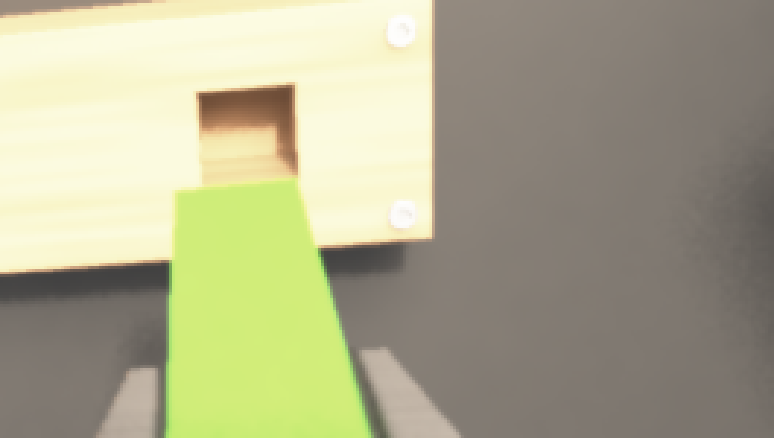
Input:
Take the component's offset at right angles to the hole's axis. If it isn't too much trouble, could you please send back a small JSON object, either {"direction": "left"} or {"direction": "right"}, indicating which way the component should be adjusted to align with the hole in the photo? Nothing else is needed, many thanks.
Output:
{"direction": "right"}
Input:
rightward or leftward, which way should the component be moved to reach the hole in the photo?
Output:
rightward
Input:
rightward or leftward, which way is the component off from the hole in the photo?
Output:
leftward
